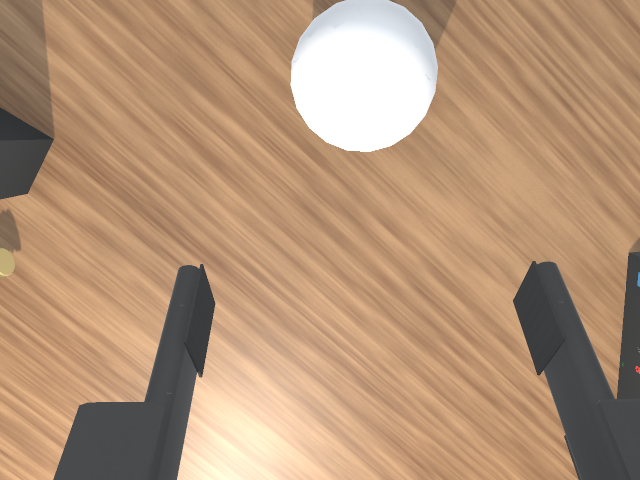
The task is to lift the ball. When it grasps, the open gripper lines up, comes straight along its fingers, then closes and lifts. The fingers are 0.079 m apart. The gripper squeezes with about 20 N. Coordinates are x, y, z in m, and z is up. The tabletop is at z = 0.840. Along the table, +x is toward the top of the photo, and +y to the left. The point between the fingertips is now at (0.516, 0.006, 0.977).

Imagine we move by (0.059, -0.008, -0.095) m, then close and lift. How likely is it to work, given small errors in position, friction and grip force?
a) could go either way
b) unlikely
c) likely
c

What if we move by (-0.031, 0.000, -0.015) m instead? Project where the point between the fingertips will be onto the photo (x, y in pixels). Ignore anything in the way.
(358, 367)

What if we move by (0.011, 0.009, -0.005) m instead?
(330, 238)

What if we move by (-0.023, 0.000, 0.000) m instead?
(363, 366)

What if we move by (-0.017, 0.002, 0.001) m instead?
(355, 347)

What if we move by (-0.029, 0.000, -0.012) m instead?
(359, 364)

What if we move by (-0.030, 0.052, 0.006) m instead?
(159, 400)

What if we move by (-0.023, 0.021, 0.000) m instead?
(282, 366)
